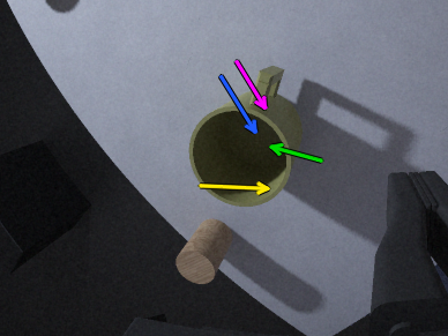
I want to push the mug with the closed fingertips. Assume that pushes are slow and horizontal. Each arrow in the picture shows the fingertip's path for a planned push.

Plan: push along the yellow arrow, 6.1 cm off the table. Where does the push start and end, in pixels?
From (200, 185) to (267, 188)

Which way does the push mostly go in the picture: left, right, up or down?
right

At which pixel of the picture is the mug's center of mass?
(255, 134)

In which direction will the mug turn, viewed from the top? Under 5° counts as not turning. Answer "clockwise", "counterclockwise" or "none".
counterclockwise
